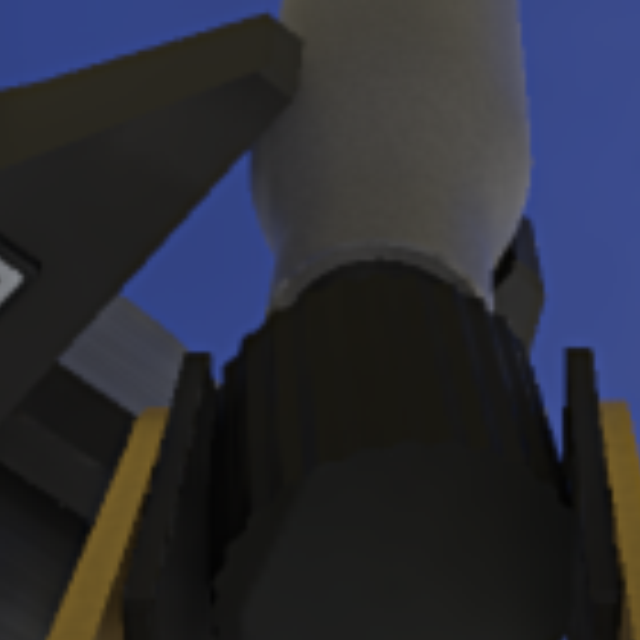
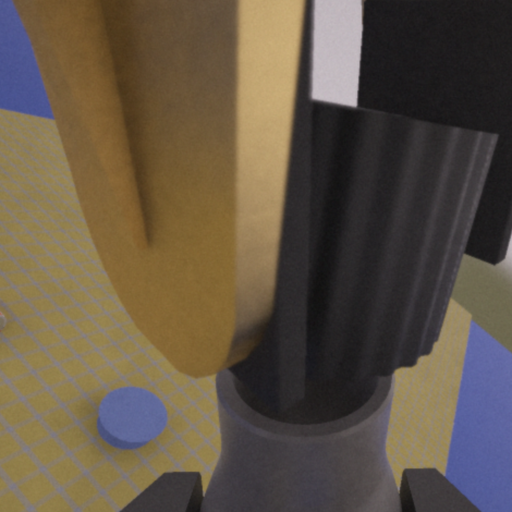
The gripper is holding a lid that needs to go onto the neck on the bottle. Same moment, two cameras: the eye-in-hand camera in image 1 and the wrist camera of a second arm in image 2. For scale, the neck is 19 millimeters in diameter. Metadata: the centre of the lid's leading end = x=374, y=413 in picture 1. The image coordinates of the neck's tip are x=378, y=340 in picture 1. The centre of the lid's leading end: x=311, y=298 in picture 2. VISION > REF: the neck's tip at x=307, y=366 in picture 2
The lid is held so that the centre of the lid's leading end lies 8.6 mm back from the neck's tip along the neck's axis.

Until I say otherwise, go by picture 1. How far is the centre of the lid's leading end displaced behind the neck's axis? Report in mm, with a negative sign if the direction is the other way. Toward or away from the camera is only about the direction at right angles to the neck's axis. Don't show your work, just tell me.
0

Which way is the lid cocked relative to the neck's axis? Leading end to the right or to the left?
left

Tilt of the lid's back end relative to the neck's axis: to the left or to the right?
right
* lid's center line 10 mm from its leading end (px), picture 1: x=389, y=507
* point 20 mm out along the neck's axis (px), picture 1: x=366, y=519
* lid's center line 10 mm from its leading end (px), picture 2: x=327, y=199
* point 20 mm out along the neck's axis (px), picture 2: x=313, y=185
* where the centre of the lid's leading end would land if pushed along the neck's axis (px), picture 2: x=309, y=366
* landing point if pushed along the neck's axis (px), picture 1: x=379, y=342
